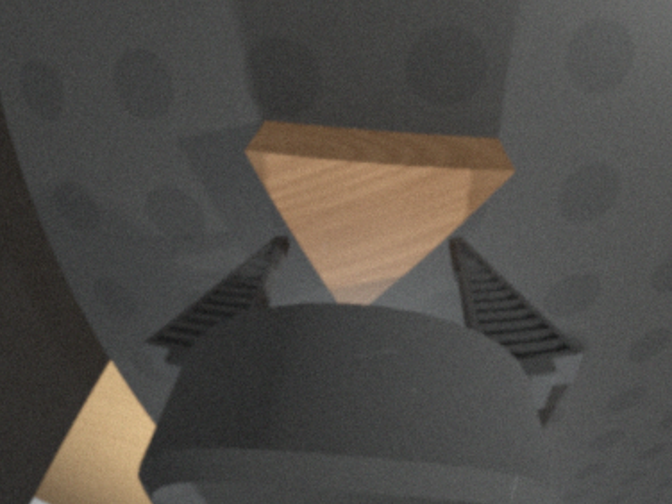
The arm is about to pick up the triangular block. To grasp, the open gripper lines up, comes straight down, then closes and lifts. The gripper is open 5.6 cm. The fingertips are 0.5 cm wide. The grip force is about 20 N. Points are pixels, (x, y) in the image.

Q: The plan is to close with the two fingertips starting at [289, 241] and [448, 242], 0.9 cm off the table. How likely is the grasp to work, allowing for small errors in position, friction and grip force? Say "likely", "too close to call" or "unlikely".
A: too close to call
